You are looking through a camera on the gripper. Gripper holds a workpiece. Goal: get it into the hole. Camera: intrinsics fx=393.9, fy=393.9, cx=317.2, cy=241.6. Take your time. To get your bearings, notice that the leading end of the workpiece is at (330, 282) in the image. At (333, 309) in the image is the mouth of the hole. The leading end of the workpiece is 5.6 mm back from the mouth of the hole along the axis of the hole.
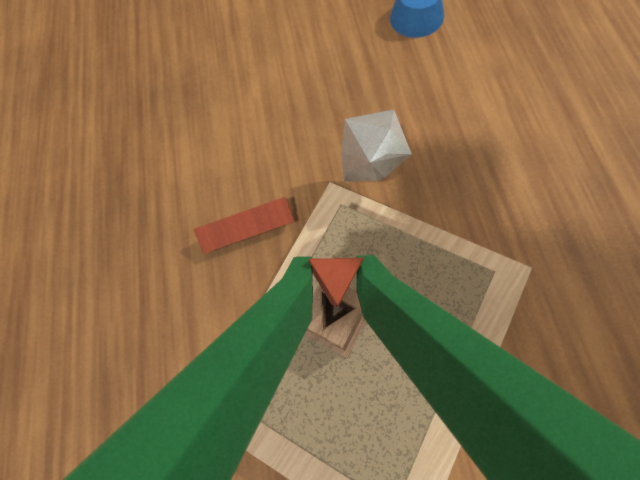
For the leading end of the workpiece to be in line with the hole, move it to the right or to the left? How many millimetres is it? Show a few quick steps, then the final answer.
Tip at (330, 282), hole at (333, 309)
Gap along the axis ≈ 5.6 mm
Pushed straight in, it lands at (331, 285)
Its miss has a component of 0.9 px to the left
Scale that way ≈ 2.53 px/mm
Offset = 0.9 / 2.53 = 0.4 mm
=> right, 0.4 mm

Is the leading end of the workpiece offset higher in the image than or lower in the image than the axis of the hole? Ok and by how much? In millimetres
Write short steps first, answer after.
Tip at (330, 282), hole at (333, 309)
Gap along the axis ≈ 5.6 mm
Pushed straight in, it lands at (331, 285)
Its miss has a component of 24.1 px toward the top of the picture
Scale that way ≈ 2.51 px/mm
Offset = 24.1 / 2.51 = 9.6 mm
=> higher, 9.6 mm

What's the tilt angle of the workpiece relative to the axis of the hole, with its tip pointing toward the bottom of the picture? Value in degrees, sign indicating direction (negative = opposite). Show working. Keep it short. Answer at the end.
Tip at (330, 282)
50 mm back along its center line: (336, 274)
If it were straight, that would be at (312, 237)
The difference has a component of 36.6 px toward the bottom of the picture
At about 3.62 px/mm, that's 36.6 / 3.62 = 10.1 mm
Its tail end leans asin(10.1 / 50) = 12° that way, so its tip points toward the top of the picture
=> -12

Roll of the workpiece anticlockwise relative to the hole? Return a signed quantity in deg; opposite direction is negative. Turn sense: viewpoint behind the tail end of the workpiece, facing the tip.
29

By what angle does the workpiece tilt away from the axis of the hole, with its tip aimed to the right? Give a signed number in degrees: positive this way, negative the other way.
-7

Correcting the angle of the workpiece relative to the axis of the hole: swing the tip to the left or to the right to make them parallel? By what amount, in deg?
right, 7°

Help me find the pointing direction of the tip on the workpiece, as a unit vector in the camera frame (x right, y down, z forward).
[0.00, 0.14, 0.99]

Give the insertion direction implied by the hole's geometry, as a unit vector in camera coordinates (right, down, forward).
[0.13, 0.33, 0.93]

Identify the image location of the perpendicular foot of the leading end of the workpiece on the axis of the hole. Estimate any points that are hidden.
(331, 306)
